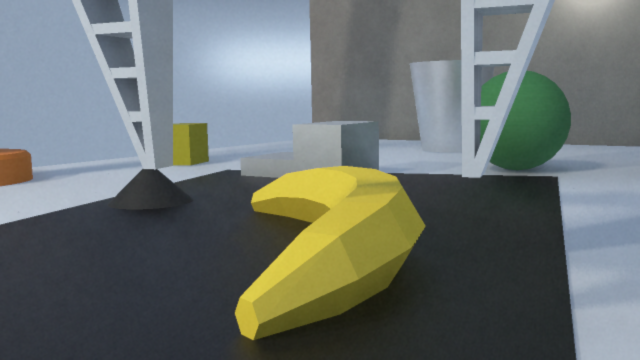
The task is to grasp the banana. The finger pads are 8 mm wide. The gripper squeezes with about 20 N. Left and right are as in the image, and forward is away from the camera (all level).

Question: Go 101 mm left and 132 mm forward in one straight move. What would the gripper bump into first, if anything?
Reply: Nothing
